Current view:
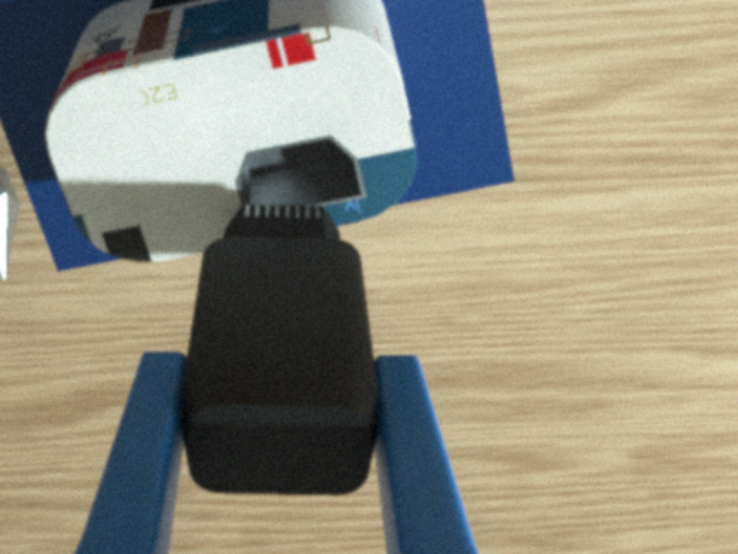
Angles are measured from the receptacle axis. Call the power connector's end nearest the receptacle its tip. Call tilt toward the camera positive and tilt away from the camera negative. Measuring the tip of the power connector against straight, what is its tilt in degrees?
-6°
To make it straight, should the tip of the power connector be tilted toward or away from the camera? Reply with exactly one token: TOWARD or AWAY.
TOWARD
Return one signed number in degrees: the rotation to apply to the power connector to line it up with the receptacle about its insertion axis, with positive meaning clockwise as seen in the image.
-14
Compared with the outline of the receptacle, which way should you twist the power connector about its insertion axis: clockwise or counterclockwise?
Twist it counterclockwise.
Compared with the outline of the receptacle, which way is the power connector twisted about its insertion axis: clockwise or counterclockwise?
It's twisted clockwise.
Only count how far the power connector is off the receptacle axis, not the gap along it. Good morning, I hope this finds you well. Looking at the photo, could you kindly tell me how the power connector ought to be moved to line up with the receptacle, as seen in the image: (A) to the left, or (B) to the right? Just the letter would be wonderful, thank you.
B
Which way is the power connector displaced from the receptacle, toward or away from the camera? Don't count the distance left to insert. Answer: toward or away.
away
